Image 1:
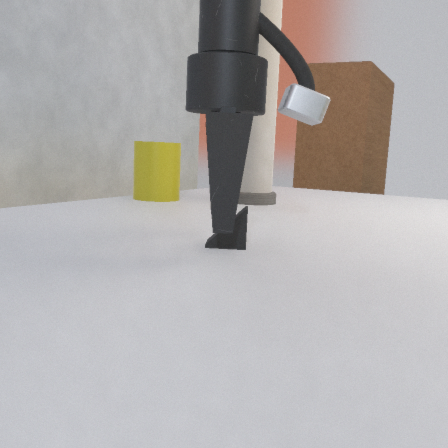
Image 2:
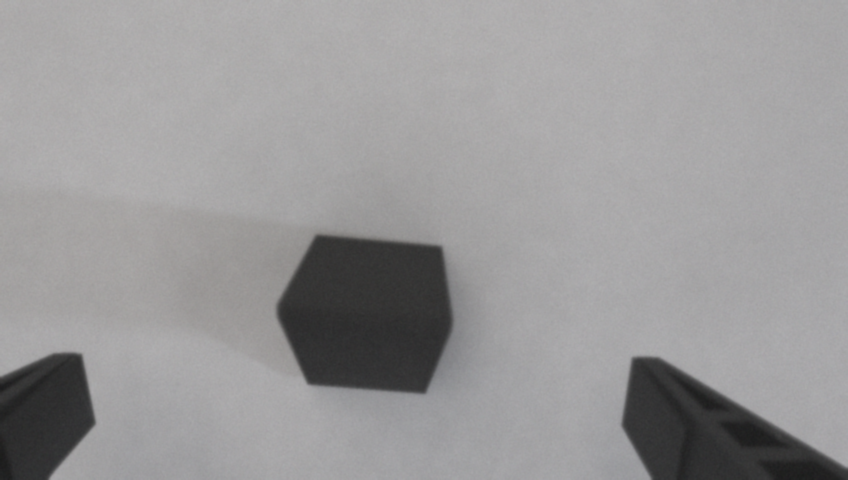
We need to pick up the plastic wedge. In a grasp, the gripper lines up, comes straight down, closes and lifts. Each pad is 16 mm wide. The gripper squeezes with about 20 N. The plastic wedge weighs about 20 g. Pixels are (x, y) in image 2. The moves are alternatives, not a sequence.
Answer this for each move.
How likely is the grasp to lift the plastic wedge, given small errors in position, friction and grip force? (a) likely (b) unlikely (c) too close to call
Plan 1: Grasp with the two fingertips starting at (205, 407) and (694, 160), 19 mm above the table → c
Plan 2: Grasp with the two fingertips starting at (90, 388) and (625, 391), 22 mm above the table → b
